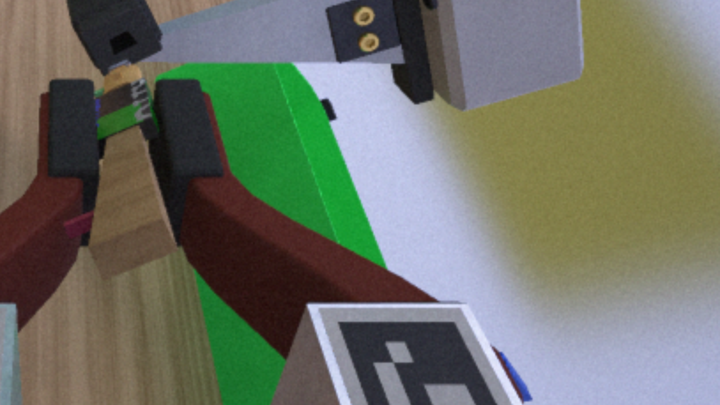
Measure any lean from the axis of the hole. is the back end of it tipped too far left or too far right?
left
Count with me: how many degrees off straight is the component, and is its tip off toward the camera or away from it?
16 degrees, away from the camera.
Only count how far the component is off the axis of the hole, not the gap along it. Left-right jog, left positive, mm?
-2 mm
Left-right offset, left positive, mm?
2 mm
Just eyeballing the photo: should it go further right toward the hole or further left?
It should go further right.
